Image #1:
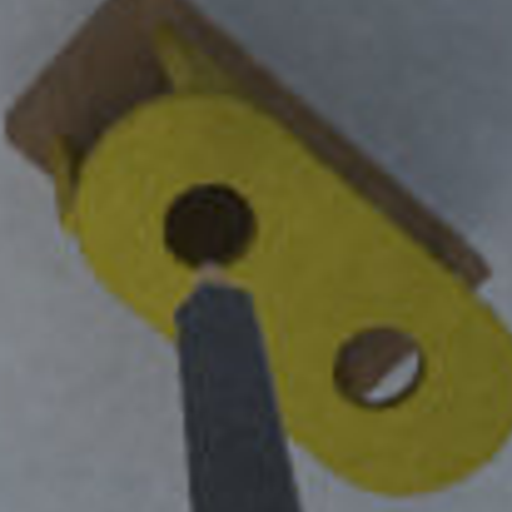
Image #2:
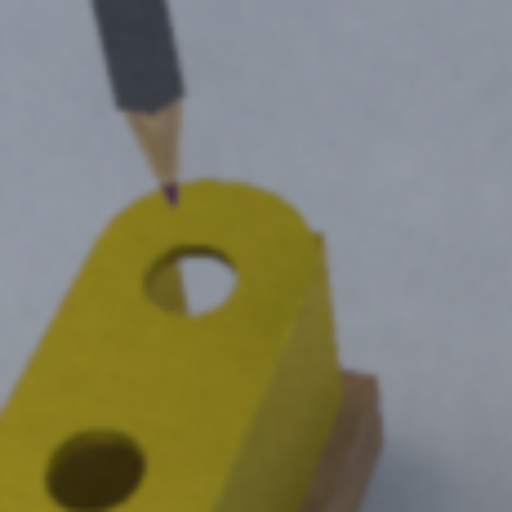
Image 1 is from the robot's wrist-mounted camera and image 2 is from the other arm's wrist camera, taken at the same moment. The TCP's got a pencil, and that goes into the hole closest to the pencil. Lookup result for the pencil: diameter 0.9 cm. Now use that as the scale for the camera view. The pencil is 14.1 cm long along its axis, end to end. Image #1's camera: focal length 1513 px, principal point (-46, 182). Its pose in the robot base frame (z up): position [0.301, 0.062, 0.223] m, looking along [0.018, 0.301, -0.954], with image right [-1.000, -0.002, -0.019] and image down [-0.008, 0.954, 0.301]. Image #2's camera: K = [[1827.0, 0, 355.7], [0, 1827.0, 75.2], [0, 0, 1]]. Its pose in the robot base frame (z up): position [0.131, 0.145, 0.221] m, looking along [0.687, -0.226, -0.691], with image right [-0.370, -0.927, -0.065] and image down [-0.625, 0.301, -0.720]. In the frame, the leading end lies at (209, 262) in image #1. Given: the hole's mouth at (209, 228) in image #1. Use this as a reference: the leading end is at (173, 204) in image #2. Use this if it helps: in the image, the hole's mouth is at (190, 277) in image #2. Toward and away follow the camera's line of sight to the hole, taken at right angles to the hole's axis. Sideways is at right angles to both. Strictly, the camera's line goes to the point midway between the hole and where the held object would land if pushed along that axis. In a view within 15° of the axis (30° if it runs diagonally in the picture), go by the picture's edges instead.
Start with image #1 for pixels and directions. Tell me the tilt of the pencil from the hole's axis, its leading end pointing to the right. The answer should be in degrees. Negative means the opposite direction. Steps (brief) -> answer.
Leading end at (209, 262)
50 mm back along its center line: (242, 478)
If it were straight, that would be at (297, 481)
The difference has a component of 49.4 px to the left
At about 12.58 px/mm, that's 49.4 / 12.58 = 3.9 mm
Its tail end leans asin(3.9 / 50) = 4° that way, so its leading end points to the right
Final answer: +4

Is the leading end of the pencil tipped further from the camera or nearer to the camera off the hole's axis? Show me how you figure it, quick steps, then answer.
If it were straight, the pencil would be seen about 22° from end-on
It's seen about 20° from end-on
Its tail end leans 22 - 20 = 2° nearer to the camera, so its leading end points further from the camera
Final answer: Further

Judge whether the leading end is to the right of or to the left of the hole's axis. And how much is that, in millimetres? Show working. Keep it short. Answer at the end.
Leading end at (209, 262), hole at (209, 228)
Gap along the axis ≈ 11.4 mm
Pushed straight in, it lands at (195, 228)
Its miss has a component of 12.8 px to the left
Scale that way ≈ 8.51 px/mm
Offset = 12.8 / 8.51 = 1.5 mm
Final answer: Left, 1.5 mm
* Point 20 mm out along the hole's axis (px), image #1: (236, 290)
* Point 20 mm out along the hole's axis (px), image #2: (167, 162)
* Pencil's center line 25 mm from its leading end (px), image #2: (136, 35)
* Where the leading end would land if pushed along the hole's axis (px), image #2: (186, 267)

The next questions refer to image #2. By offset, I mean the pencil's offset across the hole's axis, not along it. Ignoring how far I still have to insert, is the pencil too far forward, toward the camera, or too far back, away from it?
It's too far back.
